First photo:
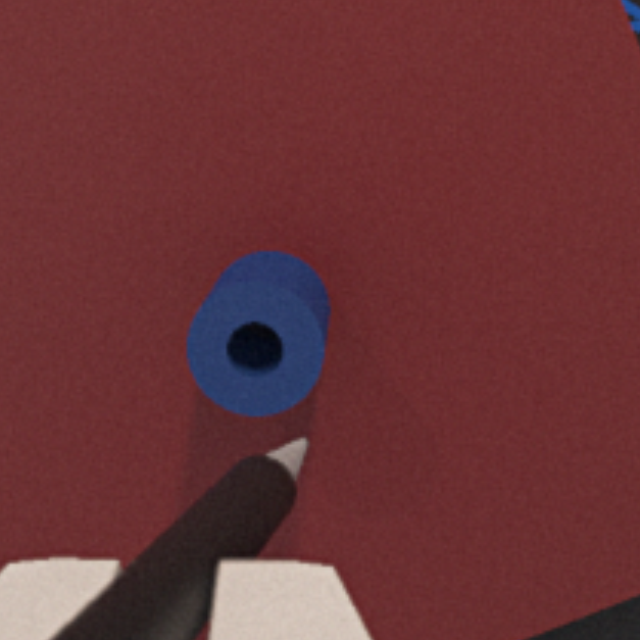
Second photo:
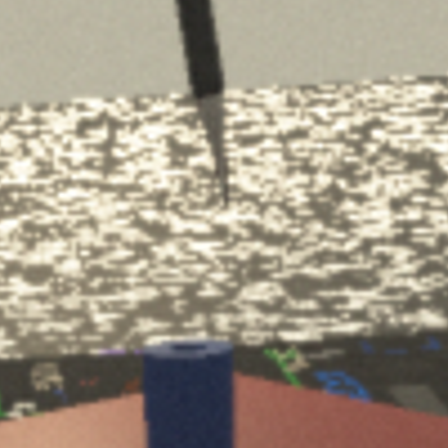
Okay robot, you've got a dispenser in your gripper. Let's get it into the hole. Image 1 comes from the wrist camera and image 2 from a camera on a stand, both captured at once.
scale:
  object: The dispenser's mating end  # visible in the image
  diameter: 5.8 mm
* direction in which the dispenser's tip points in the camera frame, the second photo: [0.20, 0.95, 0.22]
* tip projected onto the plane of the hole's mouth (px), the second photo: (230, 347)
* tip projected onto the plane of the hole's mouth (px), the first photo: (313, 379)
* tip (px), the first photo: (303, 443)
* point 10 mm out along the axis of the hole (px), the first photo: (248, 368)
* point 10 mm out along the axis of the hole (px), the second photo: (186, 300)

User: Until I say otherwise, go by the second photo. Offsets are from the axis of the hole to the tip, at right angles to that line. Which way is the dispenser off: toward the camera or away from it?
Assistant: Toward the camera, 2 mm.

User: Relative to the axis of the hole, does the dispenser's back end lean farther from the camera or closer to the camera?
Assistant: farther

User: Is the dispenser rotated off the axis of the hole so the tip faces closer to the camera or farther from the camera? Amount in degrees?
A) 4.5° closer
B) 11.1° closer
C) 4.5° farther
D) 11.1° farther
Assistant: A
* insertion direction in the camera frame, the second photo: [0.07, 0.94, 0.32]
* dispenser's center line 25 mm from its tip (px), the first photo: (260, 491)
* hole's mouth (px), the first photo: (255, 349)
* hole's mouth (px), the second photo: (187, 347)
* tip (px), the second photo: (228, 209)

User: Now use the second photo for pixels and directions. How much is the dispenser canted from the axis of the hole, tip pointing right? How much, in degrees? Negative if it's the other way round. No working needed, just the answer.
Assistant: 8.3

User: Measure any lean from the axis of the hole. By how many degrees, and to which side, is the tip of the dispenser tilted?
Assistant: 8.3° to the right

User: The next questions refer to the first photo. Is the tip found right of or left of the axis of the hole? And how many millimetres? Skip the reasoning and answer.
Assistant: 8 mm right
